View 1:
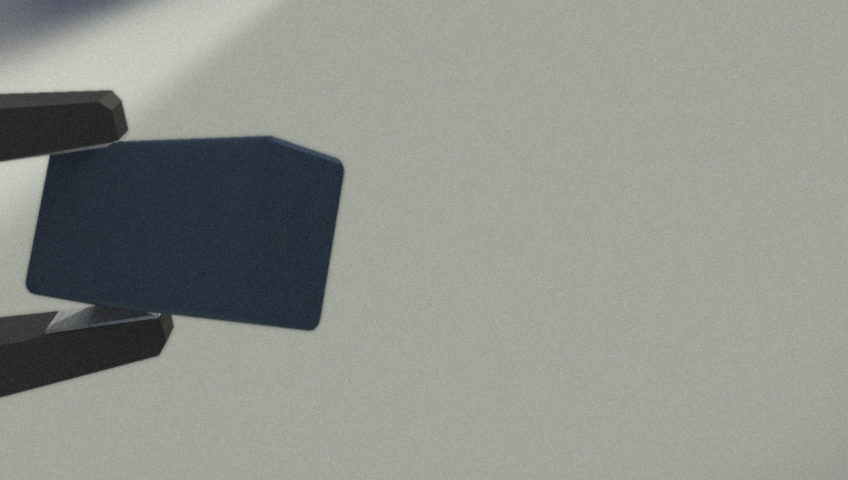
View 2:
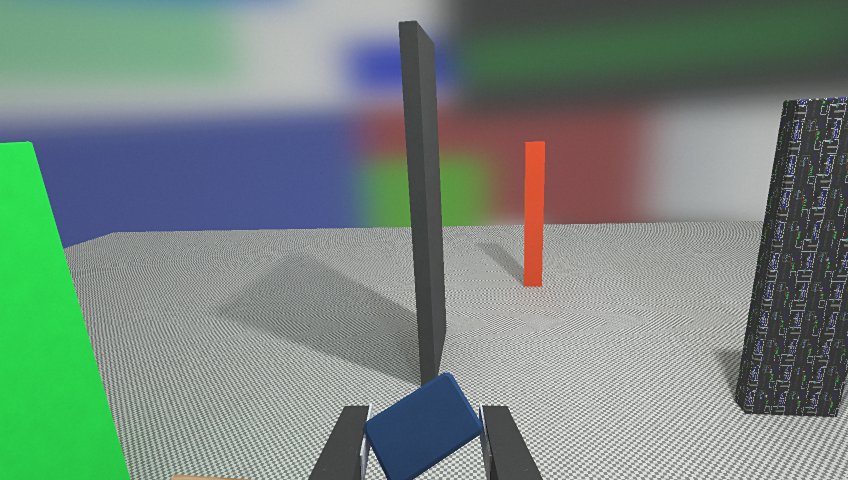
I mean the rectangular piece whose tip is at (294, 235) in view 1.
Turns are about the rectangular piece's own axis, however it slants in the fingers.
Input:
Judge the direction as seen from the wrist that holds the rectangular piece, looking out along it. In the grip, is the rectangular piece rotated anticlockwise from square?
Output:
Yes
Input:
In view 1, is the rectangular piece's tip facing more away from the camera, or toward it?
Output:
Toward
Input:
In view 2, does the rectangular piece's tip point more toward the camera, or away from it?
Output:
Away
